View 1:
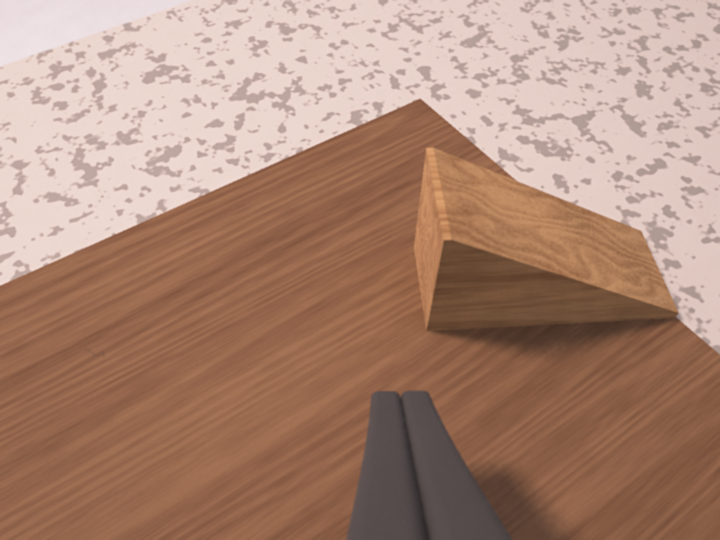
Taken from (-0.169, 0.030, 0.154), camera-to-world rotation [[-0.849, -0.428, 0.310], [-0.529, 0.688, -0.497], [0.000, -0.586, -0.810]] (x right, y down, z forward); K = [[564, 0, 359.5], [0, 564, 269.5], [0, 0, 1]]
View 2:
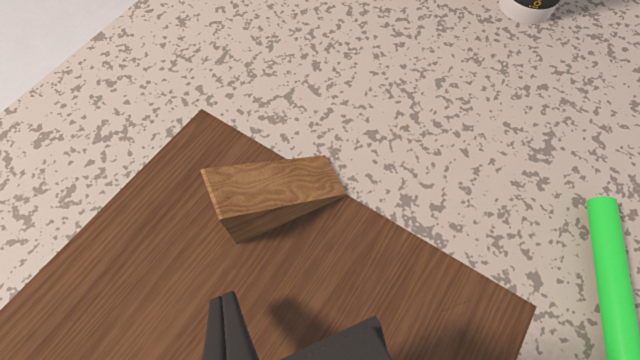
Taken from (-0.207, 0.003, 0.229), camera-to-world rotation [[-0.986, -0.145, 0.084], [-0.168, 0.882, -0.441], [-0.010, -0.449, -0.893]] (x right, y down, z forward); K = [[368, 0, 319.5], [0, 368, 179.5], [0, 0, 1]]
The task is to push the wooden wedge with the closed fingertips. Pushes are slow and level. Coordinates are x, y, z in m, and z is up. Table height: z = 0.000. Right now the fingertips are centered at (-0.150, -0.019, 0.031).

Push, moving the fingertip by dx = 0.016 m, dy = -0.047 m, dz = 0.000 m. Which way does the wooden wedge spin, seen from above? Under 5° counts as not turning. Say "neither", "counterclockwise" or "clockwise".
clockwise
